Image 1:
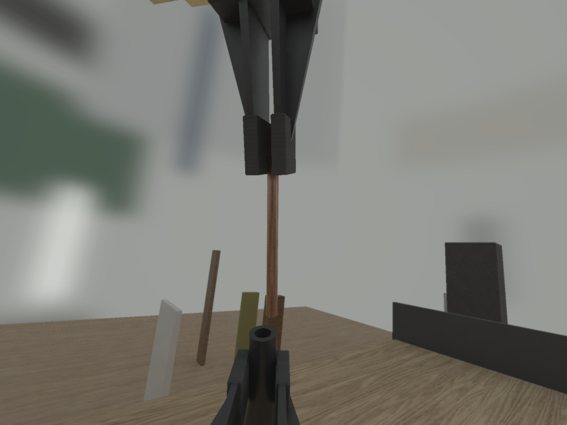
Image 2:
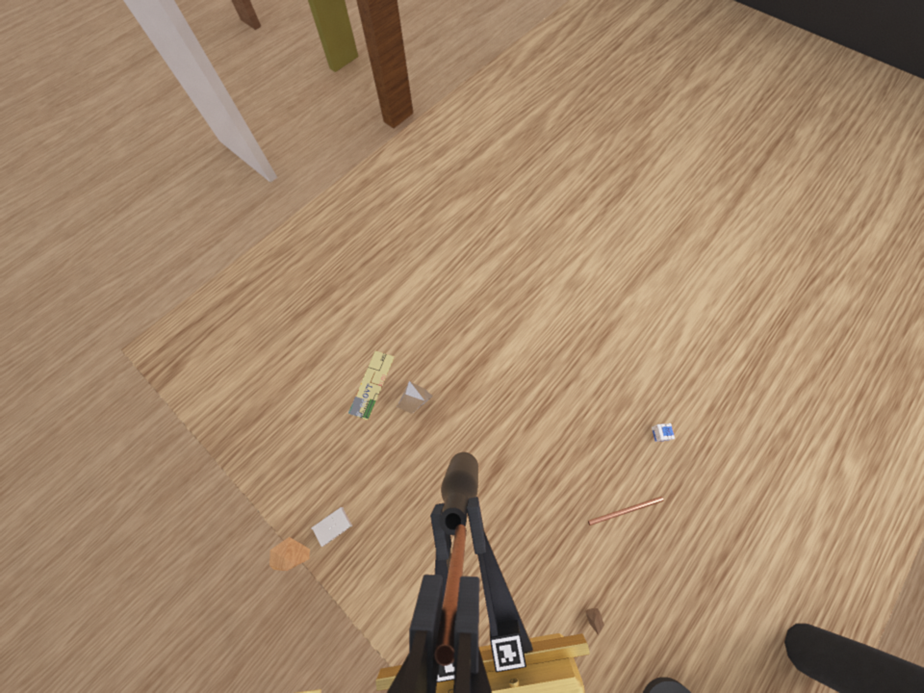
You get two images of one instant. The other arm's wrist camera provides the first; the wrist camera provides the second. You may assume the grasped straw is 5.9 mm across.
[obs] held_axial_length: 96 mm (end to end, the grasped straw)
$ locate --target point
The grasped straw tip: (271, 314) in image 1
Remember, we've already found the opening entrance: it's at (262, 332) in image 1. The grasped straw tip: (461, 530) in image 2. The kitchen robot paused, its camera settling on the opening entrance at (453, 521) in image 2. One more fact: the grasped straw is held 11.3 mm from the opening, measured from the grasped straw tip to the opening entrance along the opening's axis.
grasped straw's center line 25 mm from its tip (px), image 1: (272, 269)
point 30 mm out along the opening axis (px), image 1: (263, 279)
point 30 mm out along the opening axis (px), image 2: (448, 543)
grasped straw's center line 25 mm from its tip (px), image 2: (458, 550)
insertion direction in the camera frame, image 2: [0.05, 0.09, 0.99]
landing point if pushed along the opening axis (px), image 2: (462, 522)
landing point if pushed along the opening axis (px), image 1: (271, 334)
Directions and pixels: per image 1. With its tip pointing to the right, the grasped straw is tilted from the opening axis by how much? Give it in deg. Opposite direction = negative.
0
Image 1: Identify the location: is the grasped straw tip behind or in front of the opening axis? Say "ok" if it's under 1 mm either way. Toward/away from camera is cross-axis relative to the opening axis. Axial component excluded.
in front
